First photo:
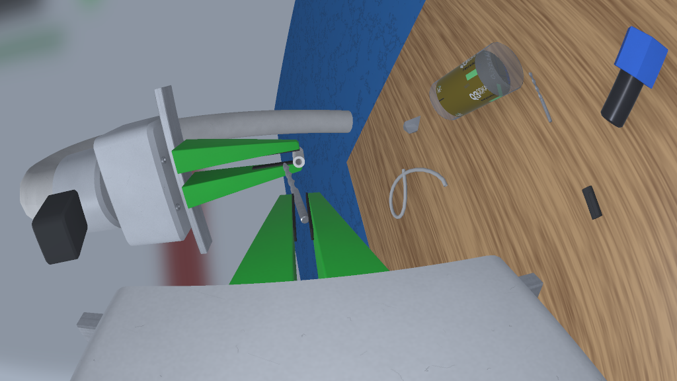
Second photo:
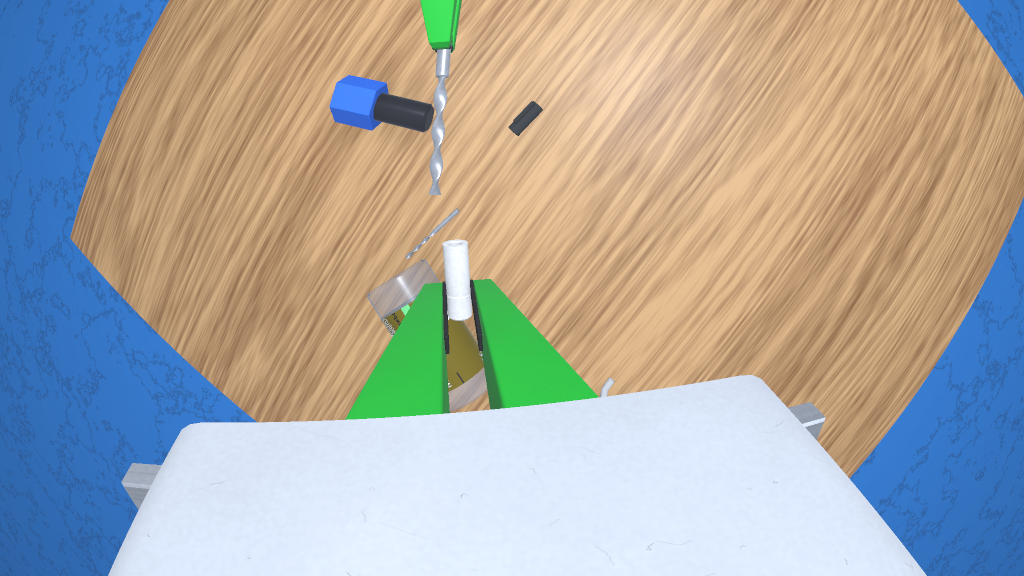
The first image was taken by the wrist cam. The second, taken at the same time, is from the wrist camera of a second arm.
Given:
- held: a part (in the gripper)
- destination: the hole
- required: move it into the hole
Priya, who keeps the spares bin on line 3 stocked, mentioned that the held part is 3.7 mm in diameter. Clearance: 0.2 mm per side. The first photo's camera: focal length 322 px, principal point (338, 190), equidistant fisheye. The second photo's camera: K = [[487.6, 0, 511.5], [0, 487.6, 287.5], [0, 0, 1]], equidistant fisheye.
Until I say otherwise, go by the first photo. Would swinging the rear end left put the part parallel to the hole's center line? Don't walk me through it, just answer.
Yes
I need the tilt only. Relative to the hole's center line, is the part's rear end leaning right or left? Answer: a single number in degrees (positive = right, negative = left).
8.1
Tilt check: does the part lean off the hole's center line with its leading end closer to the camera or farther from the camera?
Closer
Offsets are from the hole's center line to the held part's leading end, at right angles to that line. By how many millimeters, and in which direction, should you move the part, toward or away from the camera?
4 mm away from the camera
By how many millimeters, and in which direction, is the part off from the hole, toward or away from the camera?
4 mm toward the camera
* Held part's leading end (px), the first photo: (285, 165)
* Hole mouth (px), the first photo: (298, 162)
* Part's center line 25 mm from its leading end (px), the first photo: (292, 184)
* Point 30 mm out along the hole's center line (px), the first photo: (300, 179)
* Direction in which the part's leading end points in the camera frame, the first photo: [-0.28, -0.46, 0.84]
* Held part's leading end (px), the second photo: (434, 194)
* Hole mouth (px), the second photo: (455, 243)
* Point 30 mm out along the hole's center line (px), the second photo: (449, 141)
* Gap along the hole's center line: 16 mm
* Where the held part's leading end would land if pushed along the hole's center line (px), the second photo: (438, 251)
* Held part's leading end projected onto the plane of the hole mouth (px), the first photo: (285, 156)
